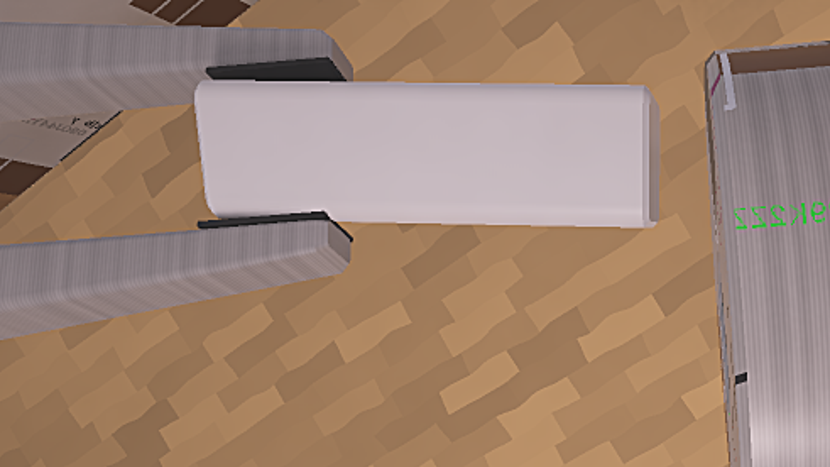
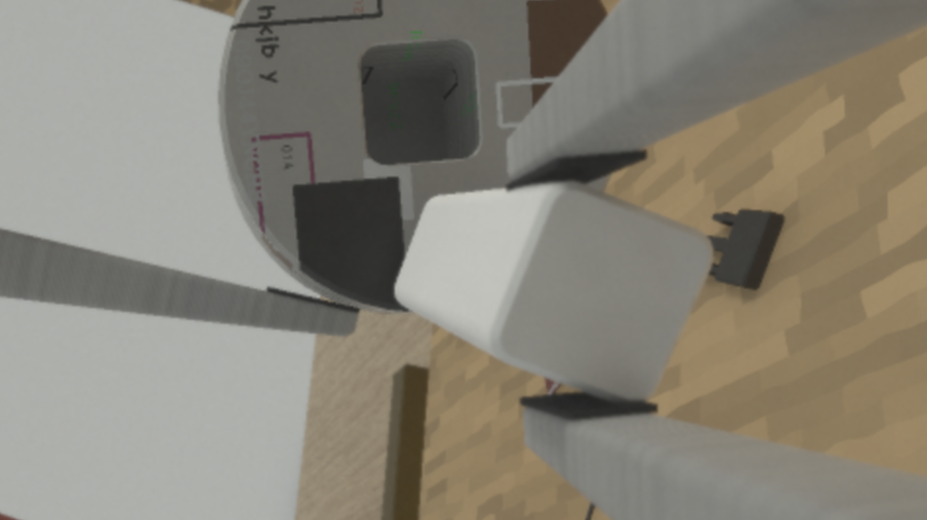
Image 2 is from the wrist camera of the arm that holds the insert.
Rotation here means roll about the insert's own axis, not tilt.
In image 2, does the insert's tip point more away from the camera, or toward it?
Away
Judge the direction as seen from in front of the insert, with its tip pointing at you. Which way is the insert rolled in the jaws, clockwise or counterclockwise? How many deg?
Counterclockwise, 25°
